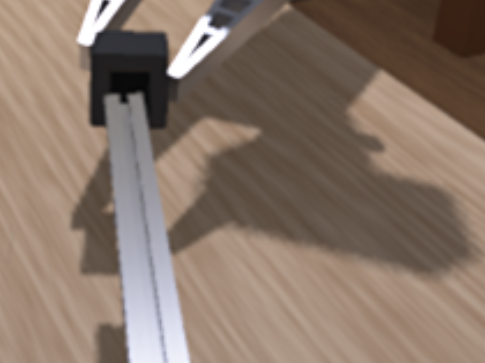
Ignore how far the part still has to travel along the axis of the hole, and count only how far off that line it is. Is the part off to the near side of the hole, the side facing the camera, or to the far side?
near
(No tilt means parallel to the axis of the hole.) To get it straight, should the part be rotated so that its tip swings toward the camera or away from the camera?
Away from the camera
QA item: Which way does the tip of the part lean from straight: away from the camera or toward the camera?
The tip leans 5° toward the camera.
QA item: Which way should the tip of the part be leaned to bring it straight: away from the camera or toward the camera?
The tip should be leaned 5° away from the camera.
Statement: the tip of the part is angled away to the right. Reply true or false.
false
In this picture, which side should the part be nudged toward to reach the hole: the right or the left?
It should be nudged toward the right.
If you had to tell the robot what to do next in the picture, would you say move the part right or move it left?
I'd say move it right.
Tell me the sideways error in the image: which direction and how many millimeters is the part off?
Left, 1 mm
